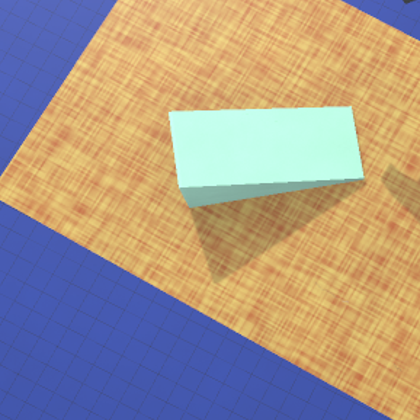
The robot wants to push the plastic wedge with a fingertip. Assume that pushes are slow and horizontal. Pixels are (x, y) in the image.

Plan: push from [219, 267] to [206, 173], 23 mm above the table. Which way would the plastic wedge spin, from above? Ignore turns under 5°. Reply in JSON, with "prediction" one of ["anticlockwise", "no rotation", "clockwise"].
{"prediction": "clockwise"}
